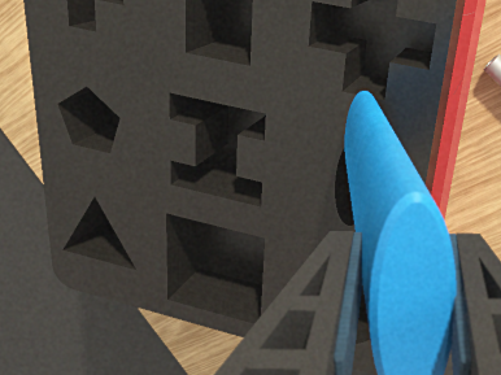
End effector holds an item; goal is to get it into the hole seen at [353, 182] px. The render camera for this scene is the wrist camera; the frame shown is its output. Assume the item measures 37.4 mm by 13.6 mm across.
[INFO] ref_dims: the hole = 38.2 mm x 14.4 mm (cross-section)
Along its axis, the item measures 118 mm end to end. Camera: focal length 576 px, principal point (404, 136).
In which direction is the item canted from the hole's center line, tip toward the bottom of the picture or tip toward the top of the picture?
down
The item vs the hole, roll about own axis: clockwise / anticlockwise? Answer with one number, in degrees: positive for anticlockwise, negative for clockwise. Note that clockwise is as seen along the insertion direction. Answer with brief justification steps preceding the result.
Across its tip, its midline runs from (348, 143) to (379, 142)
Matched to the hole, that would run from (348, 141) to (379, 144)
So it's rolled about 8° anticlockwise
Answer: 8
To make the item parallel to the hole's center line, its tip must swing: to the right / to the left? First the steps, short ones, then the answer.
Tip at (364, 143)
50 mm back along its center line: (376, 183)
If it were straight, that would be at (311, 207)
The difference has a component of 61.6 px to the right
At about 3.56 px/mm, that's 61.6 / 3.56 = 17.3 mm
Its tail end leans asin(17.3 / 50) = 20° that way, so its tip points to the left
Answer: right
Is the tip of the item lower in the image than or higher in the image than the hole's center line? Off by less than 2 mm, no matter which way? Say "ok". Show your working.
Tip at (364, 143), hole at (353, 182)
Gap along the axis ≈ 9.8 mm
Pushed straight in, it lands at (371, 133)
Its miss has a component of 50.7 px toward the top of the picture
Scale that way ≈ 2.47 px/mm
Offset = 50.7 / 2.47 = 20.5 mm
Answer: higher
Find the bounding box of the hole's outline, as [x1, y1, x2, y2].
[334, 137, 371, 225]
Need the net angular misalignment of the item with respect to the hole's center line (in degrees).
22 degrees
